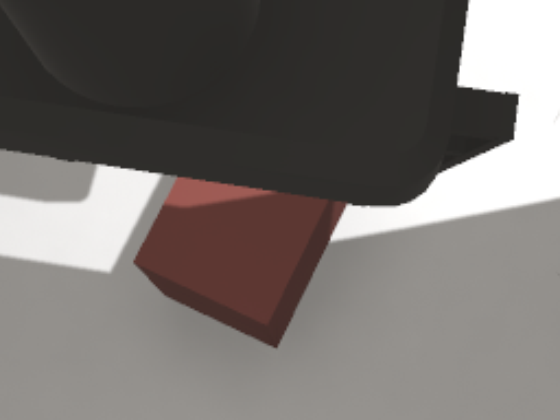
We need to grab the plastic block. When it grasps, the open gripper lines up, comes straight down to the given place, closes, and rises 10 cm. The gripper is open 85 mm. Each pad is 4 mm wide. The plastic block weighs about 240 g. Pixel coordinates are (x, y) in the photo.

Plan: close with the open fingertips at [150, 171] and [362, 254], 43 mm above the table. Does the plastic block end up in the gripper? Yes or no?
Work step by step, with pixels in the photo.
Way in: clear.
The fingers overlap it by 25 mm from their tips.
Width at the pads: 50 mm
Once gripped, the pads press on it head-on.
Weight: about 240 g
Center of mass: [256, 218], 0 mm horizontally from the middle of where it's gripped
The pads can hold that.
Answer: Yes
